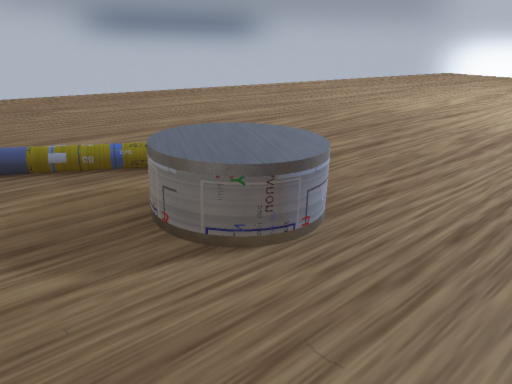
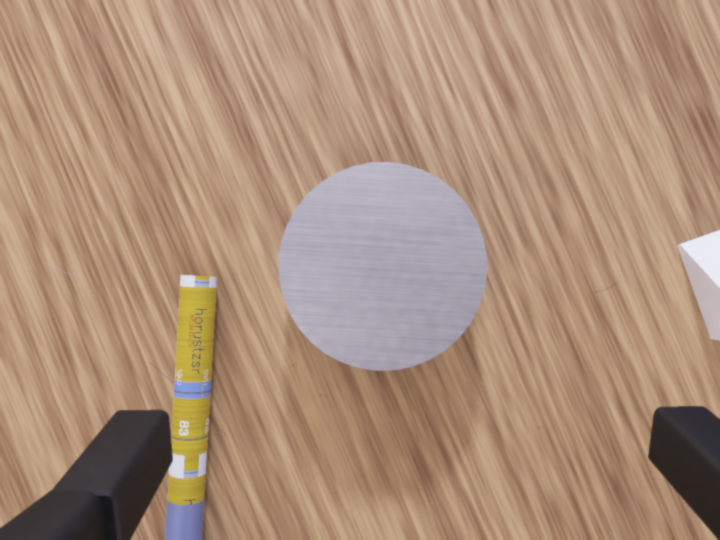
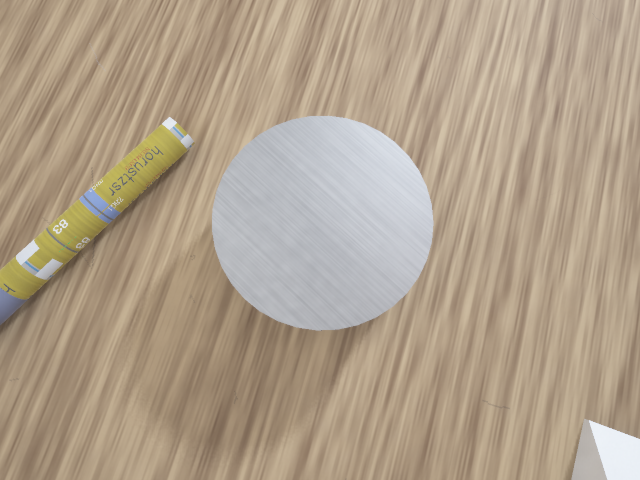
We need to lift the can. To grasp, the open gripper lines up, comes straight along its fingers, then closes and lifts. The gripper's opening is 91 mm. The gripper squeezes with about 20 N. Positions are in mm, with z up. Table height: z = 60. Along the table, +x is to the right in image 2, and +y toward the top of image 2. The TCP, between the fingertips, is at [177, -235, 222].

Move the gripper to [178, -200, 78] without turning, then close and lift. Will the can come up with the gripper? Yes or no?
Yes

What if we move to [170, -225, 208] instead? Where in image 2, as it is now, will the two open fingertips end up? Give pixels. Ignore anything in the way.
[159, 369] and [582, 366]

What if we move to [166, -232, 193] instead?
[163, 390] and [541, 388]

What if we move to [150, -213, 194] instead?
[94, 313] and [475, 311]
